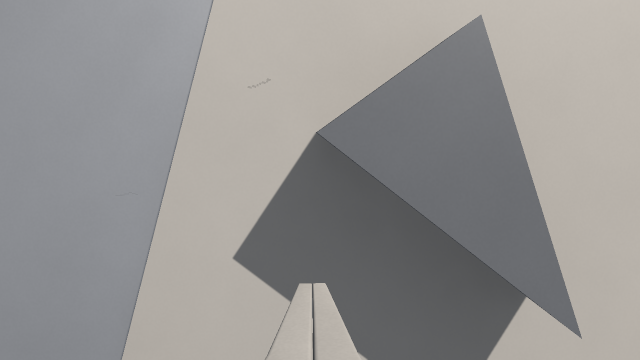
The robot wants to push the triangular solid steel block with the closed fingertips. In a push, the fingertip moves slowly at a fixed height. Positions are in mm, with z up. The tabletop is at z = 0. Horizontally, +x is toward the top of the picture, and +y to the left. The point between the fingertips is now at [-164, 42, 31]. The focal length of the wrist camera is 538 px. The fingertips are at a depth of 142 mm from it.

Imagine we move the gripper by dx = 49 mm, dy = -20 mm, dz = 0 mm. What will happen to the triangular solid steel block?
It slides, and turns clockwise by about 30° (seen from above).

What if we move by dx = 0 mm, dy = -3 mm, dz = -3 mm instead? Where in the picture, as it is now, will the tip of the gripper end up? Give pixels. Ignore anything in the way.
[322, 300]

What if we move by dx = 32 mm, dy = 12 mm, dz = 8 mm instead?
[263, 185]

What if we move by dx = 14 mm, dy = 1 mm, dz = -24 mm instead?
[308, 236]
